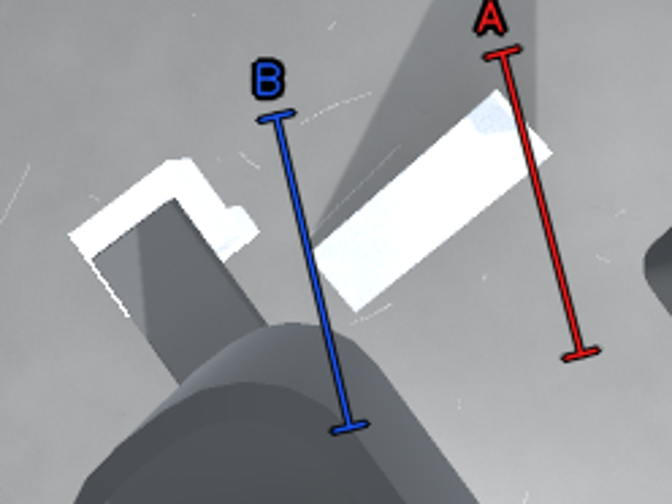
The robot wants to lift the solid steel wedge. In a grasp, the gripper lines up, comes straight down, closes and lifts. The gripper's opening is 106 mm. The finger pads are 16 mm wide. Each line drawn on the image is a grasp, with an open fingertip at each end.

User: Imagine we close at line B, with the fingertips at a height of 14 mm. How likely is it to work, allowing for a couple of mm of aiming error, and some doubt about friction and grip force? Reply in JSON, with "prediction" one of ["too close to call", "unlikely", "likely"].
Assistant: {"prediction": "unlikely"}
